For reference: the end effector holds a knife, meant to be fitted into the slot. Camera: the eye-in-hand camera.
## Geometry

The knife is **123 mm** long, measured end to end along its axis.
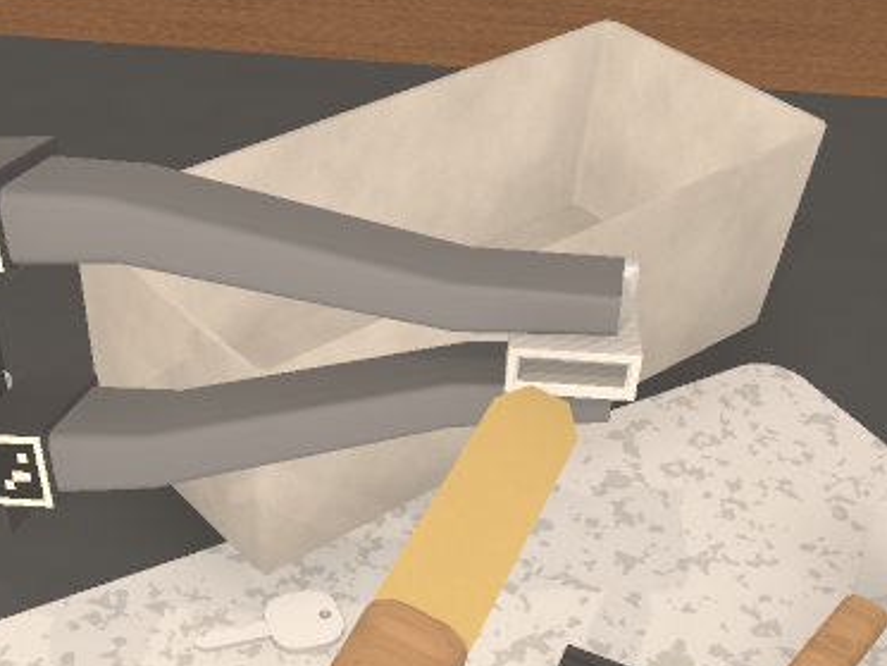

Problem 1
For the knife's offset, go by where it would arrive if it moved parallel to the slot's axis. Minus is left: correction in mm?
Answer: 3.7 mm

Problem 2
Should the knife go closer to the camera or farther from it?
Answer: Closer

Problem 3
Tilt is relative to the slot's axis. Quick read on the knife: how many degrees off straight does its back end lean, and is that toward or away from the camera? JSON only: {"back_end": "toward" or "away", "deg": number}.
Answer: {"back_end": "away", "deg": 7}

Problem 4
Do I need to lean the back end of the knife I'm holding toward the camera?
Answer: Yes.

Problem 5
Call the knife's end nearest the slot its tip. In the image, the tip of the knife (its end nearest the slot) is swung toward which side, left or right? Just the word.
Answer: right

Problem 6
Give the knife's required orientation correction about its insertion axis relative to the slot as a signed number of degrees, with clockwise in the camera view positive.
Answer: -17°

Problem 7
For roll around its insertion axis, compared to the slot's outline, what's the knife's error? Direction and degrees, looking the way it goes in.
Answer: Clockwise 17°
